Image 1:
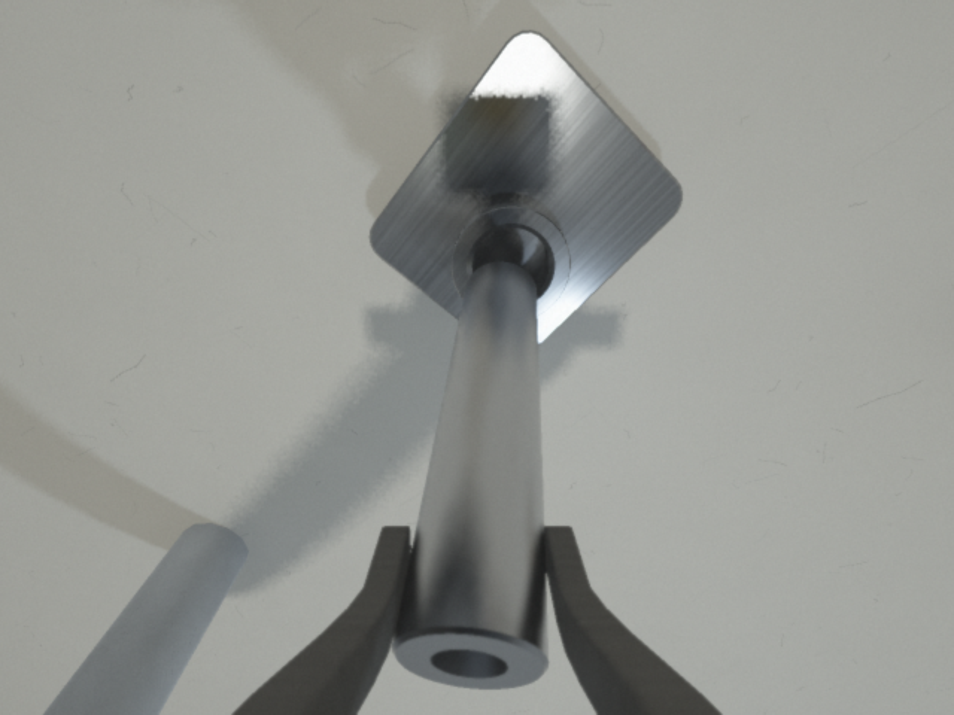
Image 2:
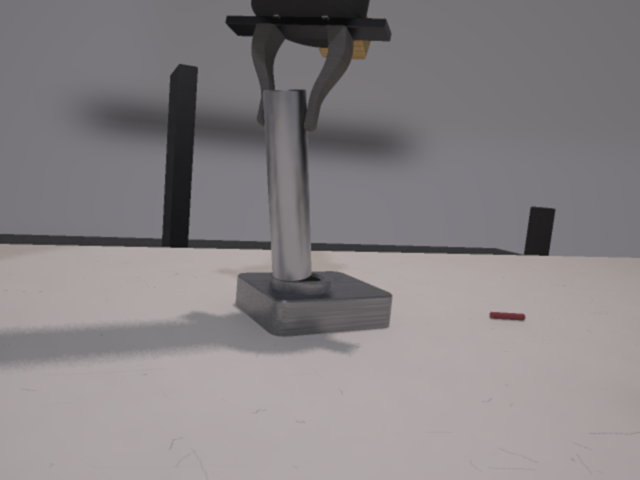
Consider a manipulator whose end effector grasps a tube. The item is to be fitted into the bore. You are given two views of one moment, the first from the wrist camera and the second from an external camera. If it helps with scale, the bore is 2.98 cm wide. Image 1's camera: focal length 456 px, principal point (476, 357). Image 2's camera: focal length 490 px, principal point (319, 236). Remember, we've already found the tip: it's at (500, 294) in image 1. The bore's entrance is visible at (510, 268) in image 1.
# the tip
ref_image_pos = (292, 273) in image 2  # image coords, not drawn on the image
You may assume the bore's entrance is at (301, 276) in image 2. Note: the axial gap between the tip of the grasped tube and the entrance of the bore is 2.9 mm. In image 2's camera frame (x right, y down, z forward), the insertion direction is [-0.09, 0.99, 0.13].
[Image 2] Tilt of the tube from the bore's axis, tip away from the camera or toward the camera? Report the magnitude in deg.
9° away
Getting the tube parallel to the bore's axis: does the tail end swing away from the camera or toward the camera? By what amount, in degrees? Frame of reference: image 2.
9° away
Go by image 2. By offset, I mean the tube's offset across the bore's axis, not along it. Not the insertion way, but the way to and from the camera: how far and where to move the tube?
7.3 mm farther from the camera
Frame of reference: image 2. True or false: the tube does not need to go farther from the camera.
False
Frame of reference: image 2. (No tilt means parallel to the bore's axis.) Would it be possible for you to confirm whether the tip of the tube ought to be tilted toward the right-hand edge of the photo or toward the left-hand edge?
It ought to be tilted toward the left-hand edge.
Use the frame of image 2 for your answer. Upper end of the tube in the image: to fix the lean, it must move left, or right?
right
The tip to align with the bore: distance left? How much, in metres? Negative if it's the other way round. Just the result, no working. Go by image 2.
-0.0069
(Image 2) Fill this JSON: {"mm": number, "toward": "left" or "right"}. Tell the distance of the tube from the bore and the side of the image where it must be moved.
{"mm": 6.9, "toward": "right"}
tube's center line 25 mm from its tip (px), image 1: (497, 331)
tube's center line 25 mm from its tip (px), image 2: (290, 239)
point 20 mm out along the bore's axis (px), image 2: (303, 249)
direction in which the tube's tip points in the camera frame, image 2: [0.02, 0.96, 0.29]
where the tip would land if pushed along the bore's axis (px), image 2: (291, 277)
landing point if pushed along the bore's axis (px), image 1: (500, 291)
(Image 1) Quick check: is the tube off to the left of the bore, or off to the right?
It's off to the left.
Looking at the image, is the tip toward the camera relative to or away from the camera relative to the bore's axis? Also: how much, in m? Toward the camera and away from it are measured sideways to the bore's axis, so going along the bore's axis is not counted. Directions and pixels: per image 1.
0.0091 m away
